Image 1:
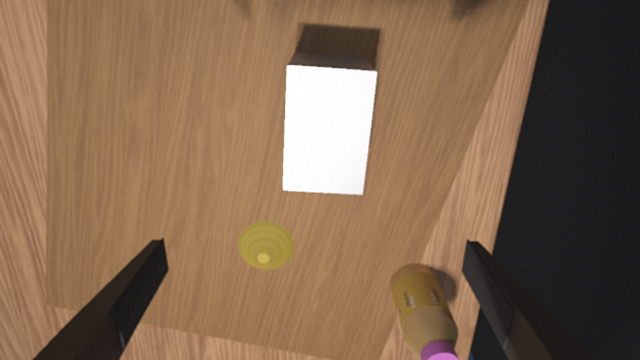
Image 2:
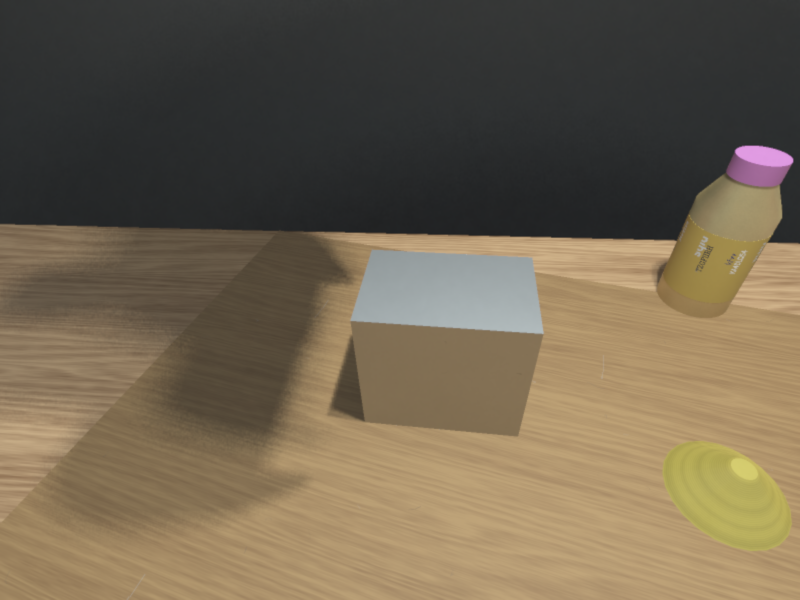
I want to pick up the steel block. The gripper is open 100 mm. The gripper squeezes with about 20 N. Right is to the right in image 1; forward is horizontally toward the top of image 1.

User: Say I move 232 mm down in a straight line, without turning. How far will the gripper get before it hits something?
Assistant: All the way
